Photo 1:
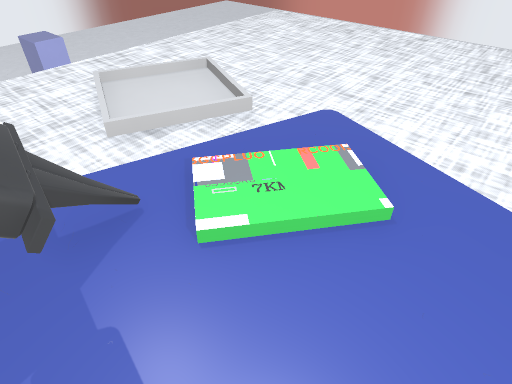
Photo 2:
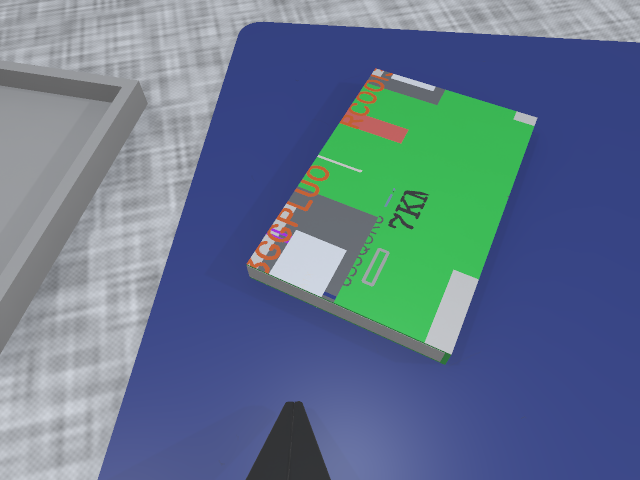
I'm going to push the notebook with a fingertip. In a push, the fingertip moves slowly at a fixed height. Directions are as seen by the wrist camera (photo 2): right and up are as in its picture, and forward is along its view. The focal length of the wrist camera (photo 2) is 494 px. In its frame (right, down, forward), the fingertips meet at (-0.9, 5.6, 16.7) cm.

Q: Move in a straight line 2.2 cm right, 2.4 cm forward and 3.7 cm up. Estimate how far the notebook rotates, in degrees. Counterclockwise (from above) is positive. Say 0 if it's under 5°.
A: 0

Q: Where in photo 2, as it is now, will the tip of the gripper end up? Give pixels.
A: (354, 288)

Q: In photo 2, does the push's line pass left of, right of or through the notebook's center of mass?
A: Through it

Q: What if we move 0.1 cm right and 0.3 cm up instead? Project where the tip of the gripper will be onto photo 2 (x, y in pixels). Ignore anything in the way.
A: (297, 397)
